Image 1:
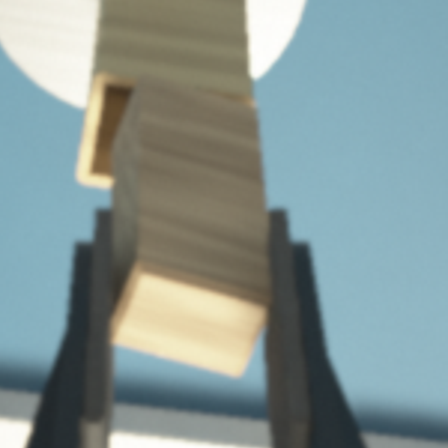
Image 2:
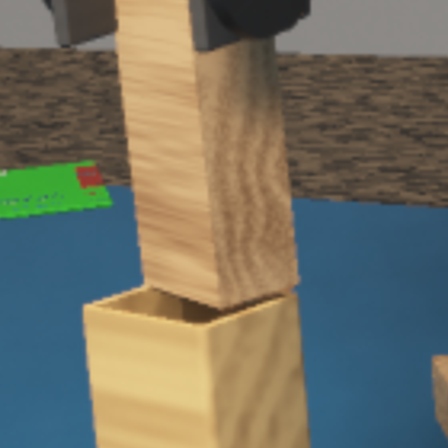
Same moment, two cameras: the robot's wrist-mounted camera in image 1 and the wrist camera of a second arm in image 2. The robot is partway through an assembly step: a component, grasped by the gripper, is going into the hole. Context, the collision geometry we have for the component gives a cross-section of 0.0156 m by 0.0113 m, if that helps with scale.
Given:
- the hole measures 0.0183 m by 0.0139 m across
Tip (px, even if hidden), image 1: [184, 122]
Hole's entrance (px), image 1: [165, 140]
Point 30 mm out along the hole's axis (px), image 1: [161, 269]
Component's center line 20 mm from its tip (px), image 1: [187, 210]
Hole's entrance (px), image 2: [189, 300]
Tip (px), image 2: [221, 291]
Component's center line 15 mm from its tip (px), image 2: [208, 168]
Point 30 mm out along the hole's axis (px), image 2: [165, 48]
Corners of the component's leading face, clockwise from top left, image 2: [155, 290], [220, 270], [289, 291], [223, 312]
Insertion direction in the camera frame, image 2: [0.07, 0.98, 0.18]
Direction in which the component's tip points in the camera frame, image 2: [0.08, 0.97, 0.23]
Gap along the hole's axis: 0.6 mm
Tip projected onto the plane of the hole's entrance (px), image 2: [222, 295]
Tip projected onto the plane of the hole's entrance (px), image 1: [184, 120]
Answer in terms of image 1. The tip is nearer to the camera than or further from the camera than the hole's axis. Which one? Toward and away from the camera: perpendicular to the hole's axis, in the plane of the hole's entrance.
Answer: Nearer
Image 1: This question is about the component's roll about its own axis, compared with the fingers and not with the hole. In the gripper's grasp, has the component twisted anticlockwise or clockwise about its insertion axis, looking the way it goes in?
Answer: Clockwise
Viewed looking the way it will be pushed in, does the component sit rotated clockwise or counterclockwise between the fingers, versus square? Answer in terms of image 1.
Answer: clockwise
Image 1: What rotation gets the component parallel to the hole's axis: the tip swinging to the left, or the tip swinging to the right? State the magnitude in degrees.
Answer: 1° right
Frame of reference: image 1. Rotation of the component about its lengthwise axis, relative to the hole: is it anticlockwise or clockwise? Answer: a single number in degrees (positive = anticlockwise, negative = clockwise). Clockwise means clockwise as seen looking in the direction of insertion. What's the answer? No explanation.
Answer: -9
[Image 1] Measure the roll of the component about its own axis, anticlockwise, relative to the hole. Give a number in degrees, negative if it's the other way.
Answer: -9
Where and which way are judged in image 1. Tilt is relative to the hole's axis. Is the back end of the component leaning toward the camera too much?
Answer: No
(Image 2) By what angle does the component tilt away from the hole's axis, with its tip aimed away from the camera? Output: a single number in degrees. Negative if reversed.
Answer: 3
